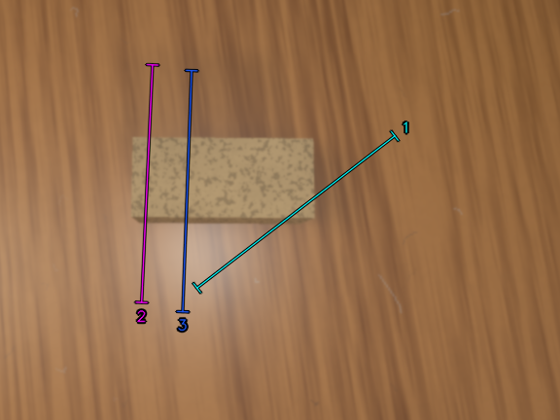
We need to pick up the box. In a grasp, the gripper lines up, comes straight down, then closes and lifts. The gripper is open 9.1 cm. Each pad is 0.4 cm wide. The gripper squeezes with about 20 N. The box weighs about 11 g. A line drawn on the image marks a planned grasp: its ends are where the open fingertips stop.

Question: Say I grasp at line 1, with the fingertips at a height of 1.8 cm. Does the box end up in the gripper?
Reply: No
